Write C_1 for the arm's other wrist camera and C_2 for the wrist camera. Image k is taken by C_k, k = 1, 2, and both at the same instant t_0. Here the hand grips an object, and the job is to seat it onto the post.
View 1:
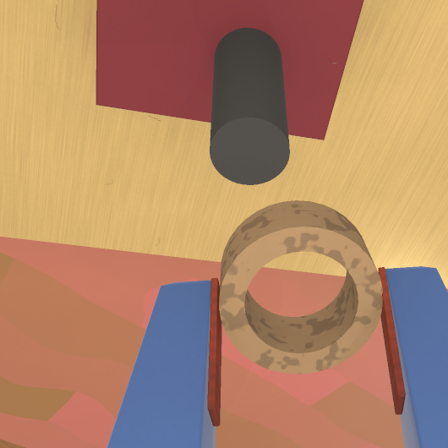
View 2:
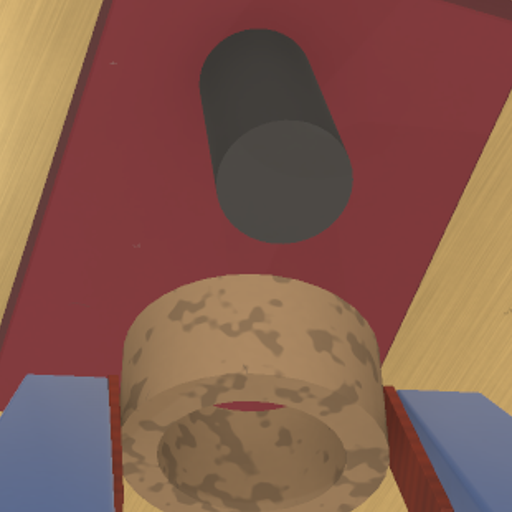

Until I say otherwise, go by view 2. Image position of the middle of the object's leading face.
(248, 357)
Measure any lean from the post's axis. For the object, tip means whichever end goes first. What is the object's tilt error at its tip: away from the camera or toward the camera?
The tip is off by 18.7° toward the camera.
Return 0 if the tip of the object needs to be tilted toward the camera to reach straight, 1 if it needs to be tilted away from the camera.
1
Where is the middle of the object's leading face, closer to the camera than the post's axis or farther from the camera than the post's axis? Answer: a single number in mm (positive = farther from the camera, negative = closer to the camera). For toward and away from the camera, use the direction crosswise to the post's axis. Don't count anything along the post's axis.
0.4
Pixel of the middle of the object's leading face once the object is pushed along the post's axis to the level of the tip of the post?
(221, 200)
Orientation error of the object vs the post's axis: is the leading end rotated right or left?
Right
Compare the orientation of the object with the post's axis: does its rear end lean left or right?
Left
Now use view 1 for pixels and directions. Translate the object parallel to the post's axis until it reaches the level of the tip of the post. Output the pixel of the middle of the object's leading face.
(284, 139)
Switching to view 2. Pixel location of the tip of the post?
(284, 183)
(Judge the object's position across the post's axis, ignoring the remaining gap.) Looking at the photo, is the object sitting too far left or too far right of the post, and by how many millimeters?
Too far left, 6.7 mm
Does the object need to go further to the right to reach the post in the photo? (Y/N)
Y
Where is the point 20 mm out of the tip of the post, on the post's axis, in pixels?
(308, 268)
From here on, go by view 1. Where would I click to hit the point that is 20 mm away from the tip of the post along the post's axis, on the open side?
(251, 227)
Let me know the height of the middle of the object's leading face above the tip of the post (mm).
32.7 mm
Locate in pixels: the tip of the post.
(249, 152)
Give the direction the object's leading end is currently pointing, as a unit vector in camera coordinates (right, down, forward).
[-0.08, -0.45, 0.89]
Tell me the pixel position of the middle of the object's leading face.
(295, 271)
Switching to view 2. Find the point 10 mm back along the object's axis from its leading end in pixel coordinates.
(250, 455)
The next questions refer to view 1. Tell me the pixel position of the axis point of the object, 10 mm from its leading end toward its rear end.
(301, 303)
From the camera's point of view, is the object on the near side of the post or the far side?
The near side.
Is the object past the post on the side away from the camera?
No
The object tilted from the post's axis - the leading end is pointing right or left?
Left
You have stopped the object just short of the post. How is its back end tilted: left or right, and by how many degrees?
Right, 1.7°
